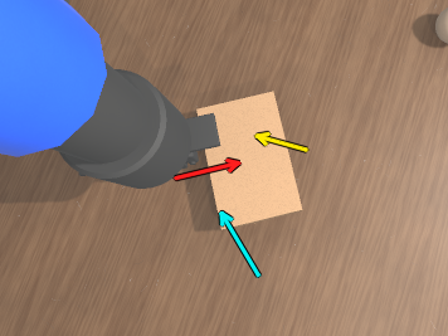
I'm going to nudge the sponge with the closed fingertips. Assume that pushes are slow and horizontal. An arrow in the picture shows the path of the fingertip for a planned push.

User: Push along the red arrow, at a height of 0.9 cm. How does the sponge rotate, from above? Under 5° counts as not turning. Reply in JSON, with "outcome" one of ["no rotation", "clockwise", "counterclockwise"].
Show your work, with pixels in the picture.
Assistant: The push goes from [175, 178] to [238, 163].
In the picture, it goes mostly right.
The center of mass is at [250, 161].
The push's line passes through the center of mass.
Pushing right, through the center of mass, slides it with almost no turn.
Answer: {"outcome": "no rotation"}
